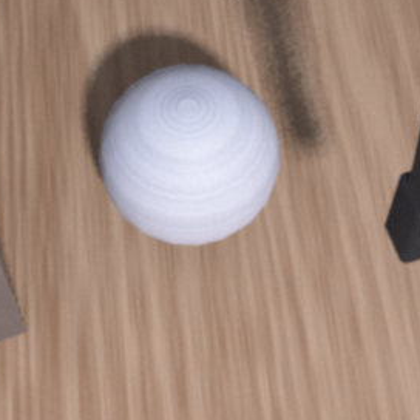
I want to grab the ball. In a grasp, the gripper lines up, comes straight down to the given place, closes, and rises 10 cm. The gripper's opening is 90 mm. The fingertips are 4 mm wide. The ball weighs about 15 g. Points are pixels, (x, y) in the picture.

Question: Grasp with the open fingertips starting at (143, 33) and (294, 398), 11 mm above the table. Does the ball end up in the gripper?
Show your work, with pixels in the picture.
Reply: Way in: clear.
The fingers overlap it by 26 mm from their tips.
Width at the pads: 36 mm
Once gripped, the pads press on it head-on.
Weight: about 15 g
Center of mass: (189, 155), 2 mm horizontally from the middle of where it's gripped
The pads can hold that.
Answer: Yes
